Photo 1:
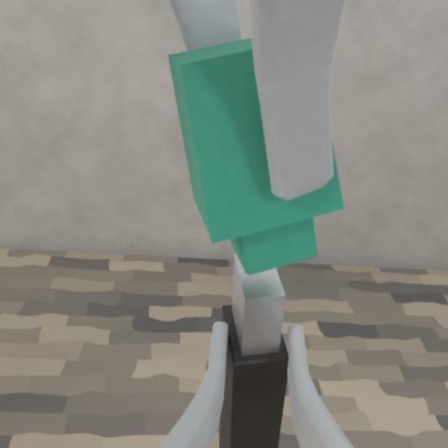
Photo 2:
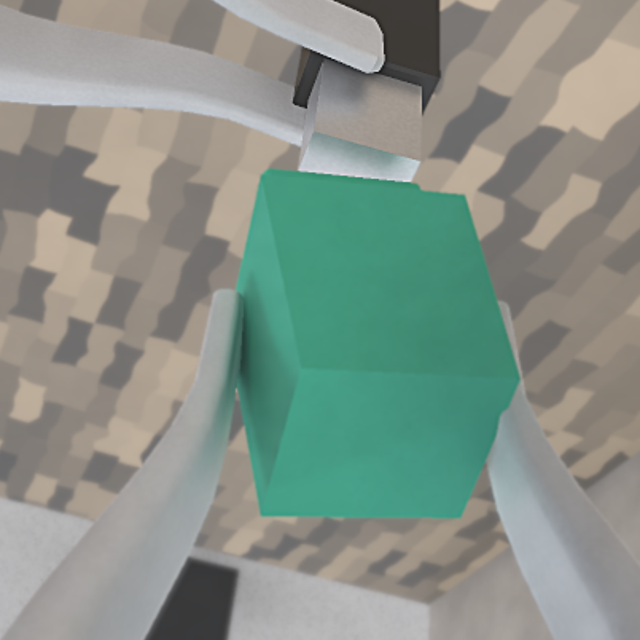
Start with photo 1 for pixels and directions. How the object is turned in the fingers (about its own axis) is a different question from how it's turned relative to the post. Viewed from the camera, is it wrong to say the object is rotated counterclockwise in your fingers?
Yes

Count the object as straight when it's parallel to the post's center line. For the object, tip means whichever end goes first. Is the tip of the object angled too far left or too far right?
Too far right

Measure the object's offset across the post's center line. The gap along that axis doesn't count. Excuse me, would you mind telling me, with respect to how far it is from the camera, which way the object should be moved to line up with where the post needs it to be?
Farther from the camera

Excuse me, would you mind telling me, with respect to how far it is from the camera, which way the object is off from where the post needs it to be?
Too near the camera

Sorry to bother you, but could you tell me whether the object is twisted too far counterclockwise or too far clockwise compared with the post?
Counterclockwise

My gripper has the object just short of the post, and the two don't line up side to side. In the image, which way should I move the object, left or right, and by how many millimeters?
Left, 1.9 mm

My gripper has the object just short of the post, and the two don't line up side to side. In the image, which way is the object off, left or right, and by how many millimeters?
Right, 1.9 mm

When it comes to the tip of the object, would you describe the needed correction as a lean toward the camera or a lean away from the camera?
Away
